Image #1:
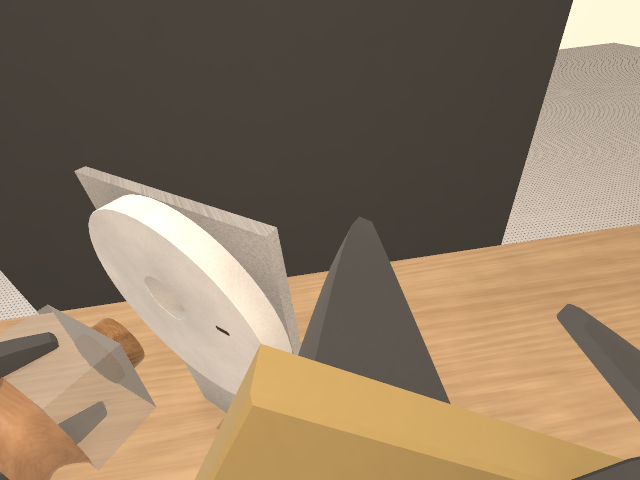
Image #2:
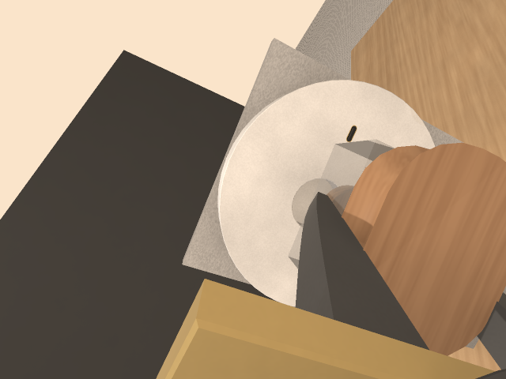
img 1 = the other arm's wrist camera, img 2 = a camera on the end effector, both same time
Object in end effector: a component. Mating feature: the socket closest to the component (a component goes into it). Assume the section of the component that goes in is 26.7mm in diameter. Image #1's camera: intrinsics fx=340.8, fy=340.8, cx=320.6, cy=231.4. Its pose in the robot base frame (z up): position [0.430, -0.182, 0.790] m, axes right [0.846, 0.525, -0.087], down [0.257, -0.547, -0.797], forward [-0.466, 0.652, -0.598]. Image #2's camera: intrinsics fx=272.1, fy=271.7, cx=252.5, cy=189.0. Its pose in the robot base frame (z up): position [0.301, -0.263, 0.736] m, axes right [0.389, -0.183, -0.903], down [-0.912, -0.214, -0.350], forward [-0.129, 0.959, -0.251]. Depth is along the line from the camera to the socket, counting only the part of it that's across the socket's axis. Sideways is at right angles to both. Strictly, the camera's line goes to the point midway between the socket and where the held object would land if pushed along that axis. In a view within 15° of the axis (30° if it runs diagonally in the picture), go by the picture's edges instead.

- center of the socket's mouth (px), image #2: [318, 205]
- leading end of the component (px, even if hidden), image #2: [344, 213]
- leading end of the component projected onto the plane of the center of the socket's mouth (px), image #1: [169, 301]
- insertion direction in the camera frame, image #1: [0.53, -0.55, 0.65]
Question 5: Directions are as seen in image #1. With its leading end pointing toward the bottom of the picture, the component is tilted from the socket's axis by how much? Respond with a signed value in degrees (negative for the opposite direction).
0
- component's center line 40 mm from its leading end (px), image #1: [31, 415]
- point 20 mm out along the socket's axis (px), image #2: [335, 216]
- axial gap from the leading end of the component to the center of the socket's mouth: 25.6 mm
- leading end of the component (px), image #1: [124, 338]
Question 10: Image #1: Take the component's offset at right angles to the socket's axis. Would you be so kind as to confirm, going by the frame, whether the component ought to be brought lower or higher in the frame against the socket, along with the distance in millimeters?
Higher, 2.2 mm
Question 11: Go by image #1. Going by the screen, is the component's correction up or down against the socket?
The correction is up on the screen.
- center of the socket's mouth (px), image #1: [165, 299]
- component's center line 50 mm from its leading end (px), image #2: [430, 250]
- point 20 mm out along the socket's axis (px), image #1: [131, 327]
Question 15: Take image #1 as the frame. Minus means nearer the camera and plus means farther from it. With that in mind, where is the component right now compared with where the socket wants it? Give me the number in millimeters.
-2.6 mm
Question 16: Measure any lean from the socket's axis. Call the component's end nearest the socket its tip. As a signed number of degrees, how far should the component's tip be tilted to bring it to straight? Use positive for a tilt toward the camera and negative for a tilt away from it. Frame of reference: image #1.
+6°
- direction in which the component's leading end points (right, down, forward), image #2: [-0.15, -0.11, 0.98]
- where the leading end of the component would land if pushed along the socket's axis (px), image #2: [320, 199]
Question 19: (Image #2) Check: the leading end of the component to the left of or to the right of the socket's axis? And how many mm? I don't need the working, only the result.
right, 1.2 mm
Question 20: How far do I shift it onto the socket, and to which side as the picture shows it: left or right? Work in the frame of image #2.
1.2 mm to the left
